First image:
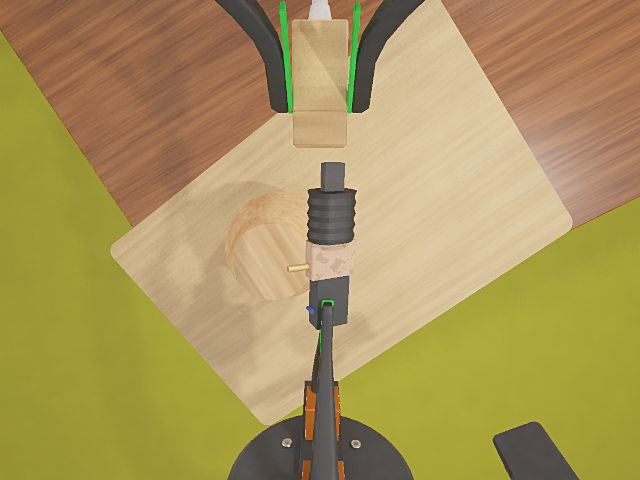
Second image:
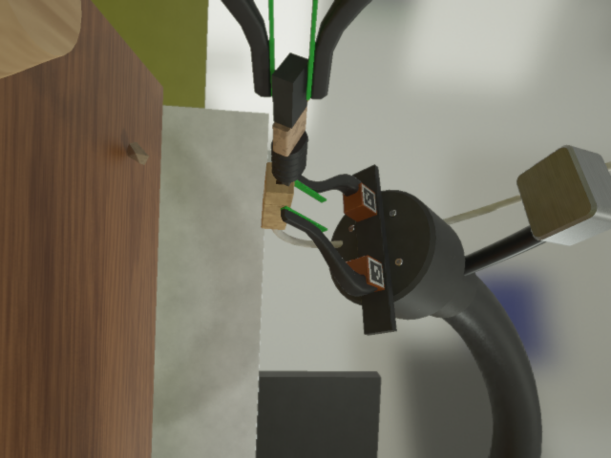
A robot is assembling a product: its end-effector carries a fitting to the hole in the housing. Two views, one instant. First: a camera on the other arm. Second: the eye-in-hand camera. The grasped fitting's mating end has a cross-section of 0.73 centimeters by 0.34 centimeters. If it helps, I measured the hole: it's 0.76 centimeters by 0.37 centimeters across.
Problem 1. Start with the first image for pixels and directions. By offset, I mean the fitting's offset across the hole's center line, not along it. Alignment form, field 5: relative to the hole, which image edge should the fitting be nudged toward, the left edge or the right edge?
Left edge
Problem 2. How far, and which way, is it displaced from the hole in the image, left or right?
4.4 mm right
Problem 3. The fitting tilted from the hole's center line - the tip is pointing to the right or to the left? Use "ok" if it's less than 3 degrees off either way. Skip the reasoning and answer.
ok
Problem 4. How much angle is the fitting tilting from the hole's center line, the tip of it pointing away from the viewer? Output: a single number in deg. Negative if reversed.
-6
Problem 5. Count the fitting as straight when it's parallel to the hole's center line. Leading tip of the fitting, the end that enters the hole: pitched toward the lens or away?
Toward the lens
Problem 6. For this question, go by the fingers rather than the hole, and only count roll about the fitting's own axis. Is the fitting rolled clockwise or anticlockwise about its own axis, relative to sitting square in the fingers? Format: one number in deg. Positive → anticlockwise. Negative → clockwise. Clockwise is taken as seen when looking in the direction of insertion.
-26
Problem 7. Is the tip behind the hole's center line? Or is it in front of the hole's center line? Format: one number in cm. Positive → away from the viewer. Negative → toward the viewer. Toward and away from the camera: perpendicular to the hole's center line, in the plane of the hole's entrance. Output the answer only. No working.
-0.36
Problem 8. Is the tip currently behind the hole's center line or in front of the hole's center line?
In front
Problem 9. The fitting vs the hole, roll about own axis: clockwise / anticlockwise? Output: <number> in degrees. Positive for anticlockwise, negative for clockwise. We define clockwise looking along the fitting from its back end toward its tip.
-26
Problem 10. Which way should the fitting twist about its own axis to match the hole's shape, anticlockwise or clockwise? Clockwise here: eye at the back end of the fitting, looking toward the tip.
Anticlockwise
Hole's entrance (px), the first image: (319, 146)
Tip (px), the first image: (333, 162)
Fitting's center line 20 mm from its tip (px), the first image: (331, 221)
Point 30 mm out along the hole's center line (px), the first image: (319, 233)
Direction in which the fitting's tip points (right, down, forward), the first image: [0.02, -0.96, -0.28]
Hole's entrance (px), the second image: (280, 177)
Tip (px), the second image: (289, 179)
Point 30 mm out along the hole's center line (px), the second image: (287, 134)
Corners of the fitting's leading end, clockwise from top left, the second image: (289, 172), (295, 175), (288, 187), (281, 184)
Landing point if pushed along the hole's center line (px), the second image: (287, 186)
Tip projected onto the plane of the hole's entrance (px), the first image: (333, 145)
